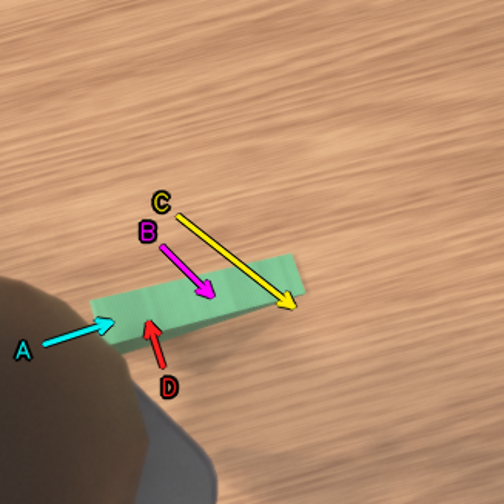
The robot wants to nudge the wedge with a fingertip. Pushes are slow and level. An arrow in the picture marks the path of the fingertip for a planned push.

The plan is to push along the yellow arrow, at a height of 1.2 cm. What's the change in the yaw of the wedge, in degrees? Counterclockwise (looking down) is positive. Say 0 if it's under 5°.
-18
